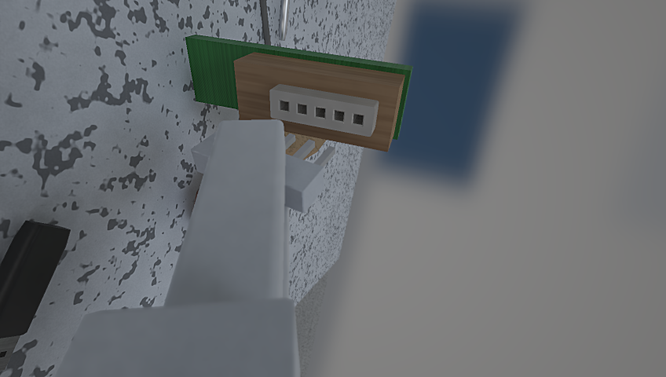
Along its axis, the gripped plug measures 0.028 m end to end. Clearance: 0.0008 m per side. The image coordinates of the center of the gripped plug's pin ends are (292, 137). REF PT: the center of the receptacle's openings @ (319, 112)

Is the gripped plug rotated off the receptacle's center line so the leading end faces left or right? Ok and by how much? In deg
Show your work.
Leading end at (292, 137)
10 mm back along its center line: (277, 151)
If it were straight, that would be at (281, 149)
The difference has a component of 4.6 px left
At about 2.74 px/mm, that's 4.6 / 2.74 = 1.7 mm
Its tail end leans asin(1.7 / 10) = 10° that way, so its leading end points right
=> right, 10 degrees
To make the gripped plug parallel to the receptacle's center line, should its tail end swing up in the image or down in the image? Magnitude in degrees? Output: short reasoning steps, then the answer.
Leading end at (292, 137)
10 mm back along its center line: (277, 151)
If it were straight, that would be at (281, 149)
The difference has a component of 3.1 px down in the image
At about 2.66 px/mm, that's 3.1 / 2.66 = 1.2 mm
Its tail end leans asin(1.2 / 10) = 7° that way, so its leading end points up in the image
=> up, 7 degrees
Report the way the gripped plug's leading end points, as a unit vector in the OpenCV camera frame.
[0.44, -0.59, 0.67]
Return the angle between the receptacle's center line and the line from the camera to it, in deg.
28 degrees
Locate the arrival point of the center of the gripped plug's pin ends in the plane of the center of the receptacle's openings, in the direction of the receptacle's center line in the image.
(313, 115)
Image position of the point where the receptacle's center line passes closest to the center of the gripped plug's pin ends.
(299, 134)
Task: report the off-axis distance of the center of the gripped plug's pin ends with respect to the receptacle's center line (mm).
3.2 mm
